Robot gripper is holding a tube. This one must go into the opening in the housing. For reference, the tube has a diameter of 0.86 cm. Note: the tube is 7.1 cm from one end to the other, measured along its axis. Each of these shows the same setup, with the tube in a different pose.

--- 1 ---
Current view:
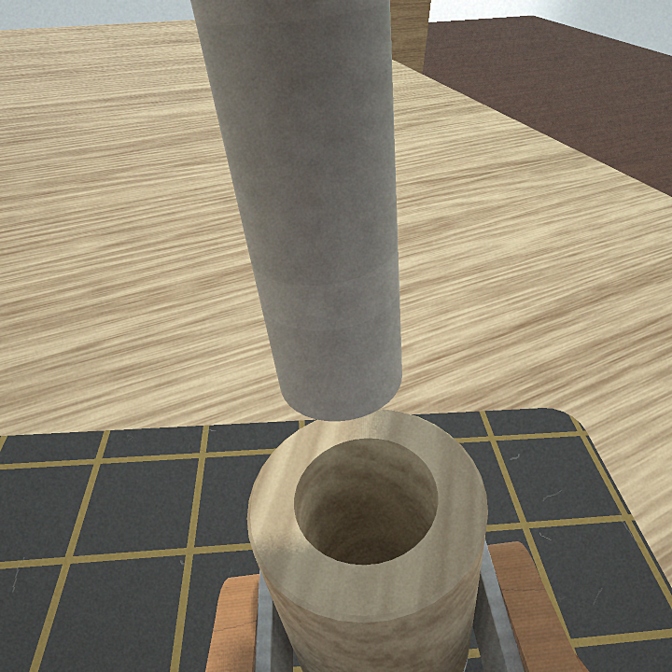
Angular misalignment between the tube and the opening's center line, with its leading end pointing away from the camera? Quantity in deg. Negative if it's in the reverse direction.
-2
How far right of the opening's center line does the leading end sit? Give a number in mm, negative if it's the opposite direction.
-0.7
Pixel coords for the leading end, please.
(340, 375)
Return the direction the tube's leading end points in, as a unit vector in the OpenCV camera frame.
[0.08, 0.78, 0.62]

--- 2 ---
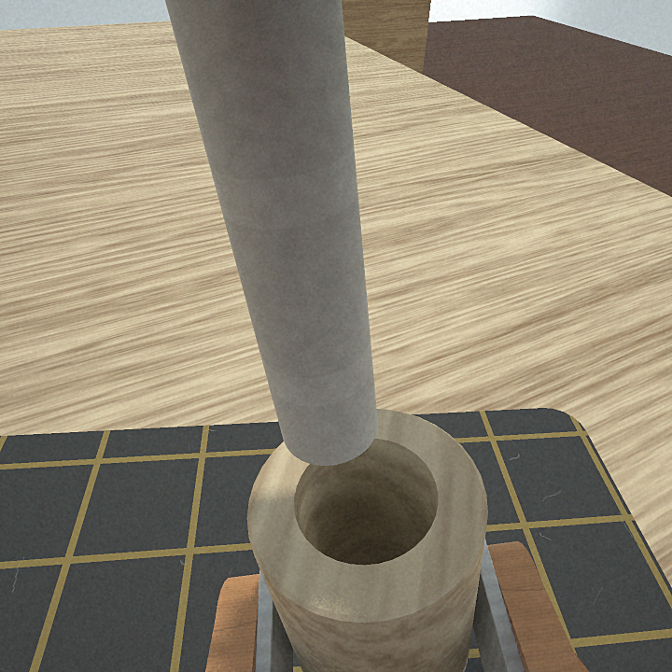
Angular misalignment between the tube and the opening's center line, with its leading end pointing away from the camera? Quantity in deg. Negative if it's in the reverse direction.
0
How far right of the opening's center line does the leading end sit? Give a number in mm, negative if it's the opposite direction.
-2.4
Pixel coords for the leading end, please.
(330, 425)
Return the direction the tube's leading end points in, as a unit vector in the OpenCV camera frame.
[0.09, 0.76, 0.65]

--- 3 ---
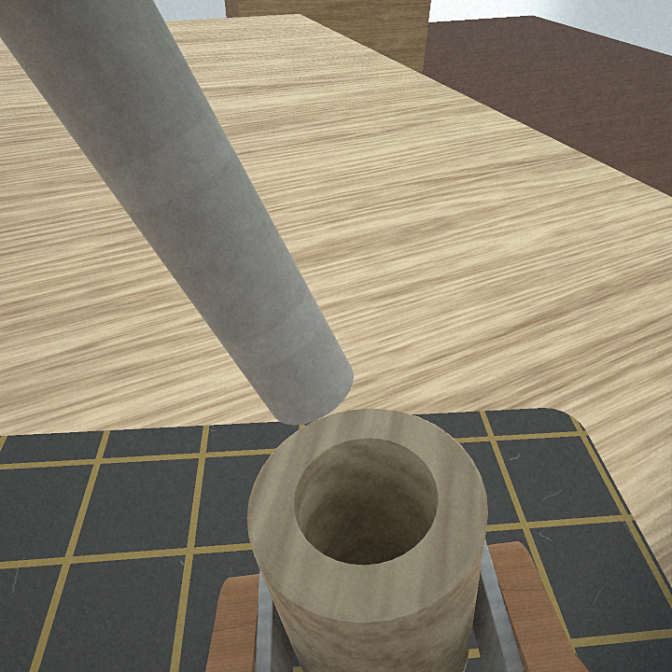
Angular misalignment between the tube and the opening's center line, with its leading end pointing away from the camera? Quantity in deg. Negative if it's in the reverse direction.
-4
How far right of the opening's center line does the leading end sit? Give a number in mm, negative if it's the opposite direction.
-3.6
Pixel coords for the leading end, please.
(311, 388)
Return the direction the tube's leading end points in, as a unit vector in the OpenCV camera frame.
[0.37, 0.72, 0.59]
